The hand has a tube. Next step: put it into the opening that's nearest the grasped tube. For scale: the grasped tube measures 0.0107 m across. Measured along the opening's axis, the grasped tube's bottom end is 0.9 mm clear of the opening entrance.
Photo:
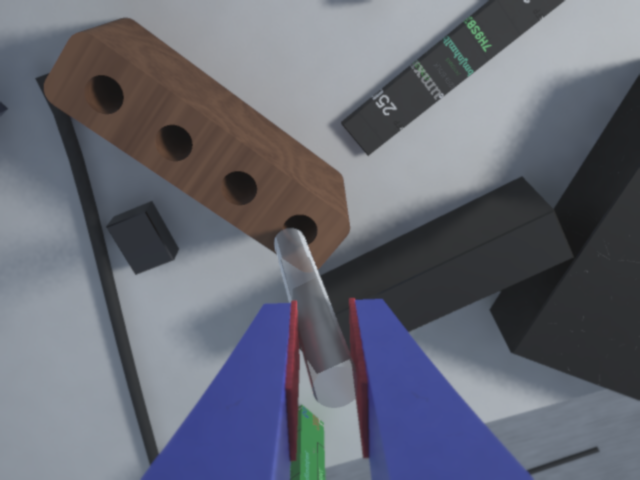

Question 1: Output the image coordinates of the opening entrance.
[300, 230]

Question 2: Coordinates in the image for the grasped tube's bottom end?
[289, 241]

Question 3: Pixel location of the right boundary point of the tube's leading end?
[303, 242]

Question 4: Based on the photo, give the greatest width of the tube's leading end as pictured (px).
28 px

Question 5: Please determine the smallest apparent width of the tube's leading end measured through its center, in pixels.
26 px

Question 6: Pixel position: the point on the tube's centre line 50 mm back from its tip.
[311, 310]

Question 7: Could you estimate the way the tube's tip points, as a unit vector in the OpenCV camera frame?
[-0.16, -0.38, 0.91]

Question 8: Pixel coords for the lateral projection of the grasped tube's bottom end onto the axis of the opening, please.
[300, 231]

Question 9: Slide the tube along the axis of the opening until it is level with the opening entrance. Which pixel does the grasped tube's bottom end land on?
[289, 240]

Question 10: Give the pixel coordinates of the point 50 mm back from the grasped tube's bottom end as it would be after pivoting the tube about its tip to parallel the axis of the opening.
[283, 319]

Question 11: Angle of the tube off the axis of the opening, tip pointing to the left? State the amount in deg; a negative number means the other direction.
9

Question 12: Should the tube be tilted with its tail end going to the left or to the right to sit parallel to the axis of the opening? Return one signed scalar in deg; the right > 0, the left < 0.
-9

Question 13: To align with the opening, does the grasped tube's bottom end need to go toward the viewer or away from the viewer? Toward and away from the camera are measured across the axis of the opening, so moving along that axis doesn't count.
Toward

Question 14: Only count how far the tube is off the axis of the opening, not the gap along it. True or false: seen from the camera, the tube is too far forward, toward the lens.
False

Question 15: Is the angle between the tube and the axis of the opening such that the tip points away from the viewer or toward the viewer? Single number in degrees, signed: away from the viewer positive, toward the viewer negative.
3

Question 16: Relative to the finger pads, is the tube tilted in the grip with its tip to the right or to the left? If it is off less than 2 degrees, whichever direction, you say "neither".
Left
